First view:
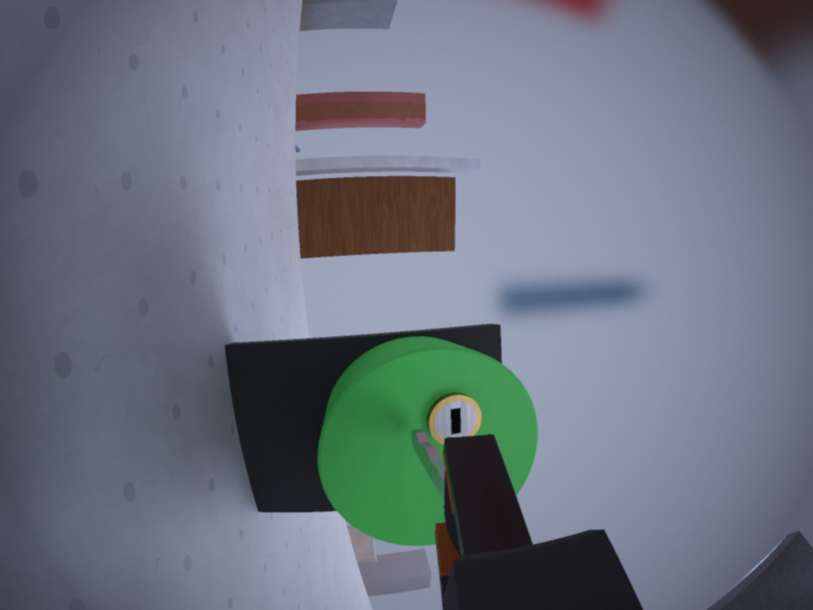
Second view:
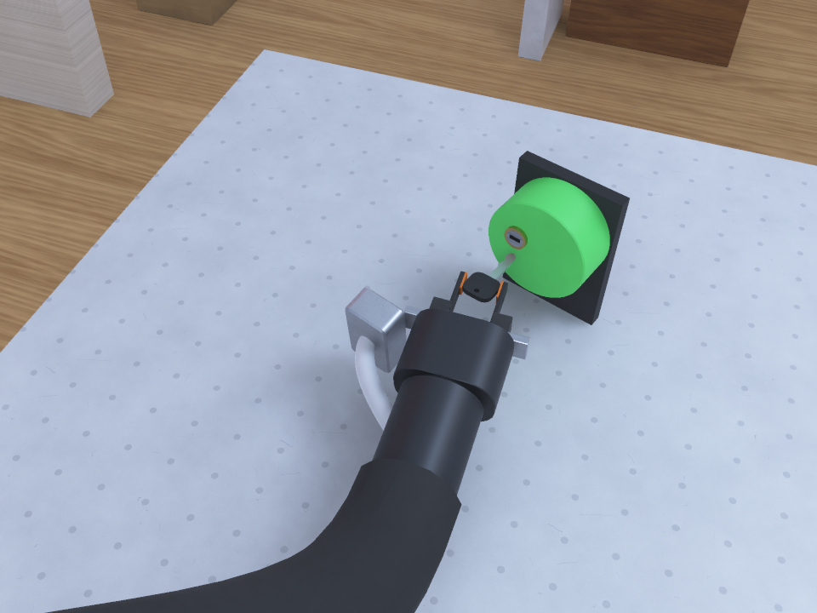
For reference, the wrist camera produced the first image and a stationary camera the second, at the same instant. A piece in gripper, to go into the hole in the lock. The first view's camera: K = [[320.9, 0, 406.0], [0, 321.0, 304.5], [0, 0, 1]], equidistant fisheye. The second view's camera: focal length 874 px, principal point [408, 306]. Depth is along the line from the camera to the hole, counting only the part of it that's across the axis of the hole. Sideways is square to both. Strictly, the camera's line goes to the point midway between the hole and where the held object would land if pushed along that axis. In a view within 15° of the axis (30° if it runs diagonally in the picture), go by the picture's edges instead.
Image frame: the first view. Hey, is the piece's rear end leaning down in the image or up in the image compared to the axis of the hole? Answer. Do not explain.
down
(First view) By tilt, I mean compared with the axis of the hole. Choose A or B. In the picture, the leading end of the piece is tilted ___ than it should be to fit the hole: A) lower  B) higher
B
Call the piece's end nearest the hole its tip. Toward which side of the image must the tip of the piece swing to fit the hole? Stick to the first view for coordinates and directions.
Right
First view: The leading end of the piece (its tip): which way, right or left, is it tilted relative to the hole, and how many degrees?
Left, 4°
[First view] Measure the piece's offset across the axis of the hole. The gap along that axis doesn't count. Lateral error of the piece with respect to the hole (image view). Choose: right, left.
Left
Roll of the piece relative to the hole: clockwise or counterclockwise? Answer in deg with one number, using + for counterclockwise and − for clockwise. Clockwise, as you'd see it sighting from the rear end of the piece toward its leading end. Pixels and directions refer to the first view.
-2
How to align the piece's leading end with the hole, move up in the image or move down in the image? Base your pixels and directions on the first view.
up
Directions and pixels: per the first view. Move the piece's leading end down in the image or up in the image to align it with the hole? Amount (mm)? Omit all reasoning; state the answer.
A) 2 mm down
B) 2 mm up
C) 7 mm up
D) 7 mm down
B
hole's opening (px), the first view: [455, 421]
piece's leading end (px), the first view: [415, 433]
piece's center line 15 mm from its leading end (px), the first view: [429, 454]
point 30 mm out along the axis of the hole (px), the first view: [492, 459]
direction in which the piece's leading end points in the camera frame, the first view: [-0.23, -0.03, 0.97]
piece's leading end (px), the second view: [512, 254]
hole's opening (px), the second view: [514, 238]
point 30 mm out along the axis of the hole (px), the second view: [491, 260]
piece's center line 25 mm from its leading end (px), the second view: [495, 272]
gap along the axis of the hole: 2 mm
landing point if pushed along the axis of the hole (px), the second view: [514, 253]
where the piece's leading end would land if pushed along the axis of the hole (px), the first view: [414, 431]
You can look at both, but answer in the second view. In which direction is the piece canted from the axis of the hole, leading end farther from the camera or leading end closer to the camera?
farther
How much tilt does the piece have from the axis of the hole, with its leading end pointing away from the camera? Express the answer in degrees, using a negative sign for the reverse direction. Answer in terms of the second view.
4
